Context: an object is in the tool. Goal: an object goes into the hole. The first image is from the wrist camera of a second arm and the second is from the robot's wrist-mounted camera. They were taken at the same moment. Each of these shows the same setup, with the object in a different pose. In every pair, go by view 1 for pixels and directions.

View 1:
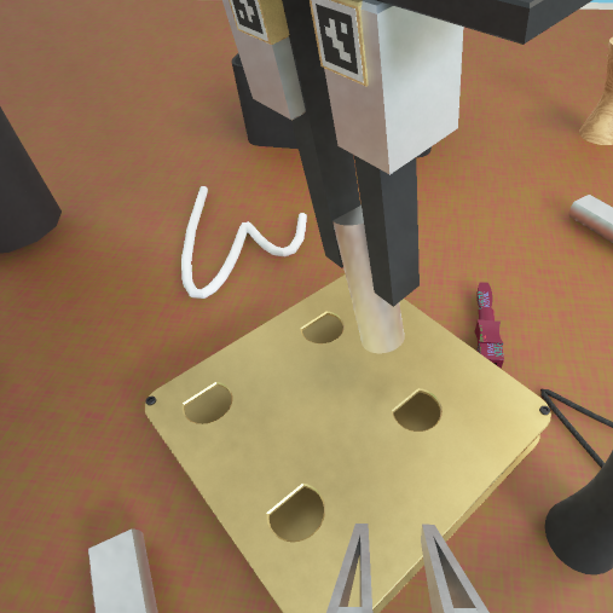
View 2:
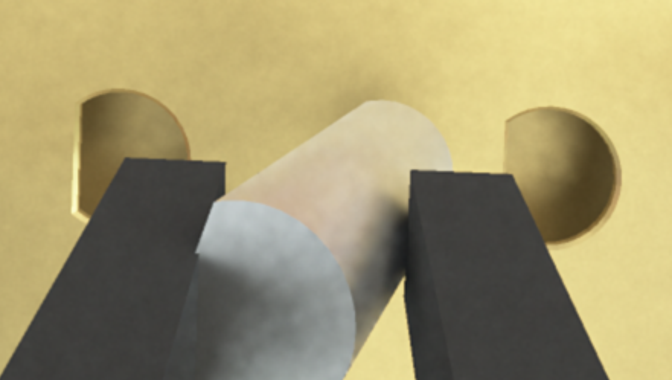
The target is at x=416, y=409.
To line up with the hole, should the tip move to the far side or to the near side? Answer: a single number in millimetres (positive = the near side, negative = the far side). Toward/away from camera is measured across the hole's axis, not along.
23.6
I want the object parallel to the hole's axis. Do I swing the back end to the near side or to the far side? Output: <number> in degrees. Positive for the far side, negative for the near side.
-9
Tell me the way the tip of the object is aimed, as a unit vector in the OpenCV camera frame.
[0.18, 0.76, 0.62]

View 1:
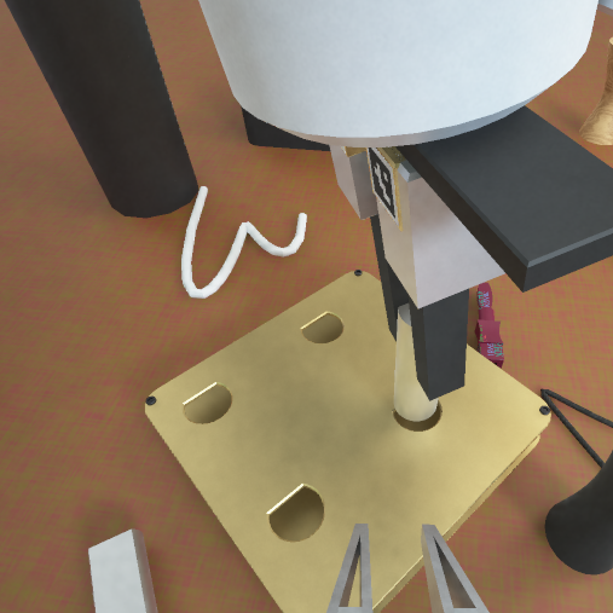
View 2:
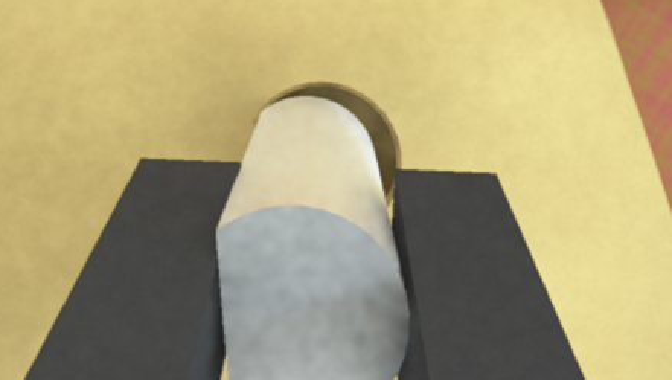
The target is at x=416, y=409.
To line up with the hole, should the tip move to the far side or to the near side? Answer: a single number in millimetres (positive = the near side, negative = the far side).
1.9
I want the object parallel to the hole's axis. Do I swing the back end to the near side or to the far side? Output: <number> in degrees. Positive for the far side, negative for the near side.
1
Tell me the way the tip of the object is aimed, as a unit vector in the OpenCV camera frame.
[0.02, 0.64, 0.77]
